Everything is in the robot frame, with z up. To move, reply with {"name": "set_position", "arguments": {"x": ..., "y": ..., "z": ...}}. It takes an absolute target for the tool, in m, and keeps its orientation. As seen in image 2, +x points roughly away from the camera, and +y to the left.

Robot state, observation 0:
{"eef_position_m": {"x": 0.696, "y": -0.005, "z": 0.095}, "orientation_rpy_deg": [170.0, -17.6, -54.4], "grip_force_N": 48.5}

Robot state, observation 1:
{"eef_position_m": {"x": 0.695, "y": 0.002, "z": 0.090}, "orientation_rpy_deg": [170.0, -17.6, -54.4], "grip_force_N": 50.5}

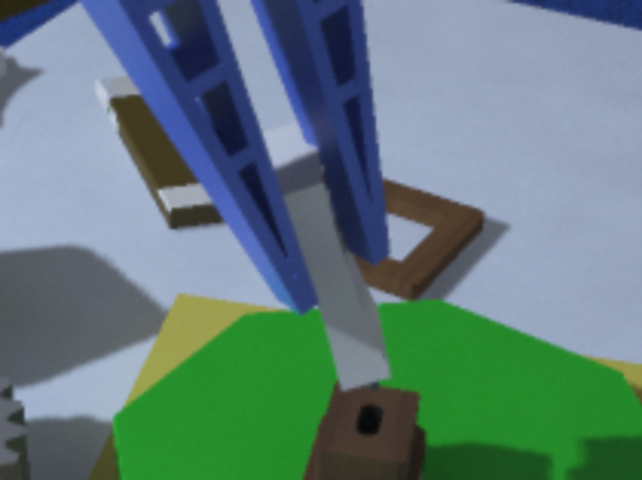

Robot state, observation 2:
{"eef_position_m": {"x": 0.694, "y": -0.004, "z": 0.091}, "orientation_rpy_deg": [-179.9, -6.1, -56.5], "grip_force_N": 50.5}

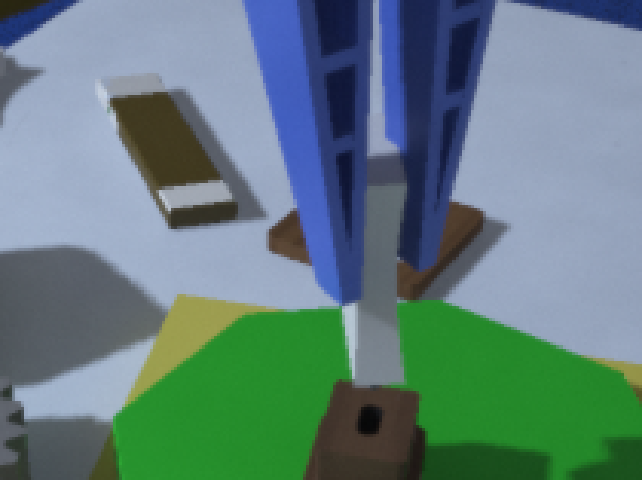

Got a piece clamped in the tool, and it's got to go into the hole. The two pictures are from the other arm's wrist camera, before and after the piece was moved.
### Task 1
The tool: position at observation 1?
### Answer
{"x": 0.695, "y": 0.002, "z": 0.090}
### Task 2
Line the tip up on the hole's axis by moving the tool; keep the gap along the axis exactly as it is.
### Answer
{"name": "set_position", "arguments": {"x": 0.694, "y": -0.004, "z": 0.091}}
